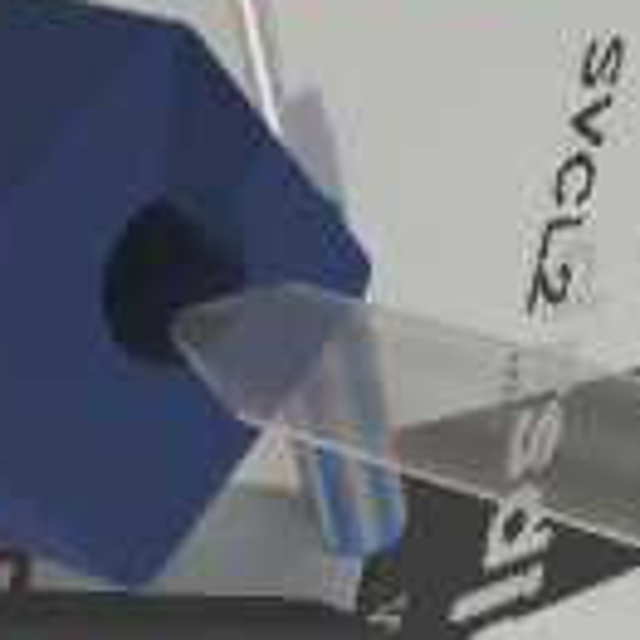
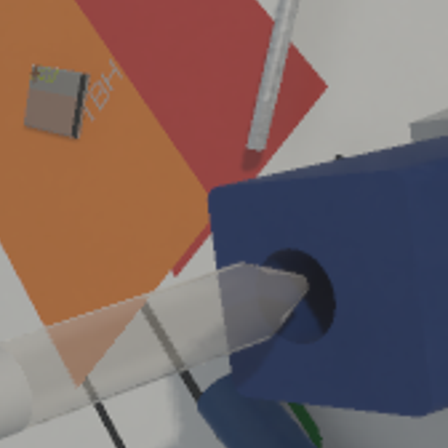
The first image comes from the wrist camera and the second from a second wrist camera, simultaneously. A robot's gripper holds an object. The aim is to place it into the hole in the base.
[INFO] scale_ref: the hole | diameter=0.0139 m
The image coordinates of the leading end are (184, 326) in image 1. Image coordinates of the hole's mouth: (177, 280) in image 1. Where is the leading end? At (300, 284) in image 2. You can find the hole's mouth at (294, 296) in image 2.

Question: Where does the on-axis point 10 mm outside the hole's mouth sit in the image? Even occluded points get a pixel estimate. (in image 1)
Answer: (274, 306)

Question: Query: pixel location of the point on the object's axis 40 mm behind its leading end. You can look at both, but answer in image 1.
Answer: (580, 443)

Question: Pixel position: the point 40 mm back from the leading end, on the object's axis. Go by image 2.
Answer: (78, 362)

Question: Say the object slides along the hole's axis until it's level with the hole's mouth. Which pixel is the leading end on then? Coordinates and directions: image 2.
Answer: (307, 282)

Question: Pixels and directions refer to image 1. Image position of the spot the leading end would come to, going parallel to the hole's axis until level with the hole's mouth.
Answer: (171, 323)

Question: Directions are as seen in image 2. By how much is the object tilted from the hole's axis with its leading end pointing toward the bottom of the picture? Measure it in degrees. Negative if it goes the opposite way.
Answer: -3

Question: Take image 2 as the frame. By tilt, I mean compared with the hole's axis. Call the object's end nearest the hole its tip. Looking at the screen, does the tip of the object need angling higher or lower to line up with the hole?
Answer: Lower

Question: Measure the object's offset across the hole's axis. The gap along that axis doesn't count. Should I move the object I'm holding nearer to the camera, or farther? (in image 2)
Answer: I should move it farther.

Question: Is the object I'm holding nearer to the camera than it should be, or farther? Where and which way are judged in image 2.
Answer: It's nearer than it should be.

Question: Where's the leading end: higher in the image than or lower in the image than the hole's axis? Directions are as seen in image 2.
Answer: higher

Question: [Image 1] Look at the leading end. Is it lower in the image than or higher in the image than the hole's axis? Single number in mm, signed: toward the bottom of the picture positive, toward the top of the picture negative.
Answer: 3

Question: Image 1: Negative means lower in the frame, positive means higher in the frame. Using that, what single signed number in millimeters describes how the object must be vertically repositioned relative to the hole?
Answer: +3 mm
